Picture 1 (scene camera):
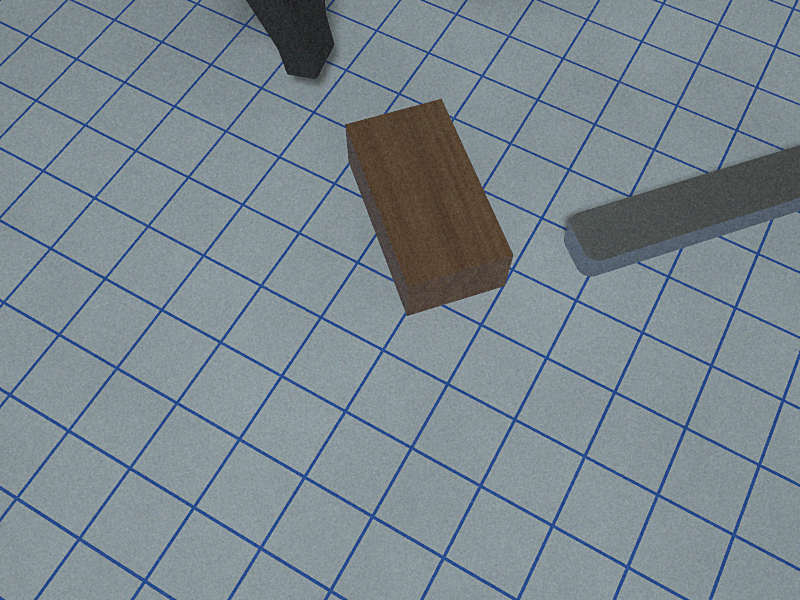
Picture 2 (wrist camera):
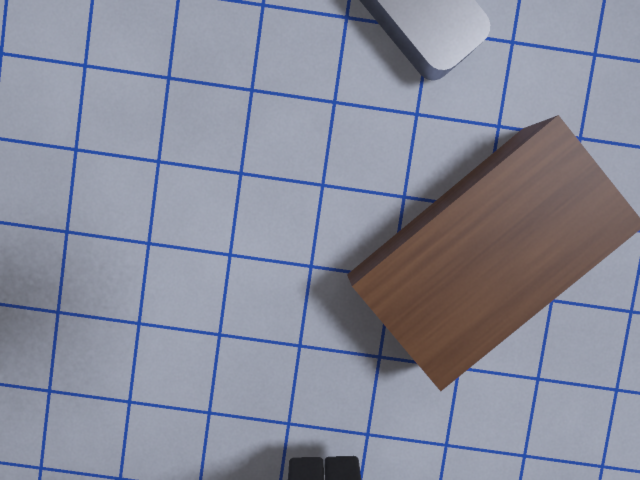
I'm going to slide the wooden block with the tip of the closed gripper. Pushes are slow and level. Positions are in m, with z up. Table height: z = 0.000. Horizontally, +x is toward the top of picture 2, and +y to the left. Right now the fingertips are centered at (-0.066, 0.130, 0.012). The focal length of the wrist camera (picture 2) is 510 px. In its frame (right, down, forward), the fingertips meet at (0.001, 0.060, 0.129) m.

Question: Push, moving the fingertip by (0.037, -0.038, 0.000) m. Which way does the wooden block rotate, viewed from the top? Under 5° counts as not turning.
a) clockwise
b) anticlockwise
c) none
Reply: b

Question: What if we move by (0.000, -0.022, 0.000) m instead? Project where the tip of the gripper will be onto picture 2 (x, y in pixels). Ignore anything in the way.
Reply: (412, 475)
